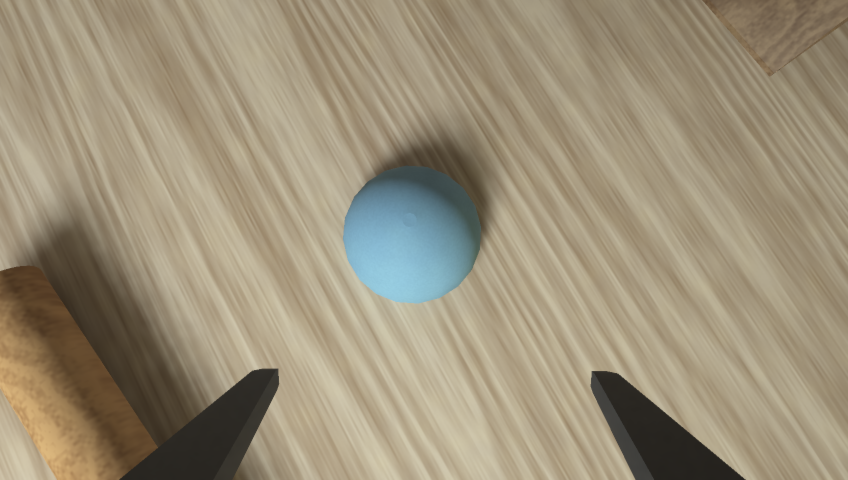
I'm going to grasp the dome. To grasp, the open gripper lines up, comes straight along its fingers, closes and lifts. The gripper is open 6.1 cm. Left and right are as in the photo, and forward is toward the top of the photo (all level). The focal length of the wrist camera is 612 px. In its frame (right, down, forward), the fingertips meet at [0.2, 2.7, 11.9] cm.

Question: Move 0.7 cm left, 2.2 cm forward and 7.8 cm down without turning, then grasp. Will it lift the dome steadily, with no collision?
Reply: No

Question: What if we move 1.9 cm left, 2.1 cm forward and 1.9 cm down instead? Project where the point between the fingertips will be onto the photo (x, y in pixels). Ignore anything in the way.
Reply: [352, 280]

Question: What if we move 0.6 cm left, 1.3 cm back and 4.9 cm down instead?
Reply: [410, 418]
